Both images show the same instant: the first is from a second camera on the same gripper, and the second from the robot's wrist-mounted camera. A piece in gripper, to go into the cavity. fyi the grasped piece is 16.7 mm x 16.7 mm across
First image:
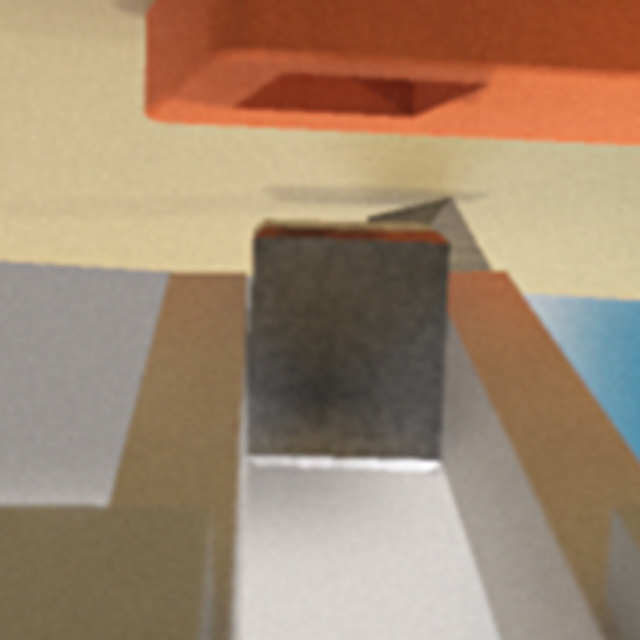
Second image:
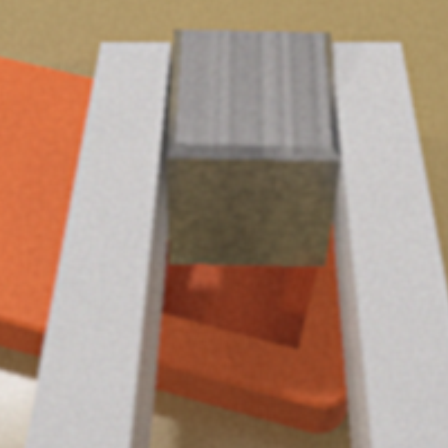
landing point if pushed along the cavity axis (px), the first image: (347, 99)
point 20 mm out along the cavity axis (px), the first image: (352, 320)
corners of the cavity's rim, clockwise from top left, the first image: (230, 109), (283, 71), (492, 84), (413, 118)
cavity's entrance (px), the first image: (354, 97)
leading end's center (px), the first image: (346, 224)
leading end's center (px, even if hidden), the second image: (247, 204)
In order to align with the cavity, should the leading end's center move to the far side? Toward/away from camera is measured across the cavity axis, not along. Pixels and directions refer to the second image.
no
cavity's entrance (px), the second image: (241, 256)
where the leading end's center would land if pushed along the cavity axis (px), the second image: (246, 247)
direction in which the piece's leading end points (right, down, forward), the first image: [0.03, -0.99, -0.12]
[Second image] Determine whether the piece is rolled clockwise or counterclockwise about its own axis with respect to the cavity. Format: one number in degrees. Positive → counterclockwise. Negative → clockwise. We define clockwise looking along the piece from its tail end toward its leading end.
15
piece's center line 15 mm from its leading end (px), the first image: (339, 388)
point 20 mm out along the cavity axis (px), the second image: (242, 177)
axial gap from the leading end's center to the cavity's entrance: 11.3 mm
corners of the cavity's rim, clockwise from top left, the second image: (191, 173), (332, 208), (298, 349), (145, 308)
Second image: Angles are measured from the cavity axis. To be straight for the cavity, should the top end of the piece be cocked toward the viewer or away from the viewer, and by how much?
Toward the viewer, 7°
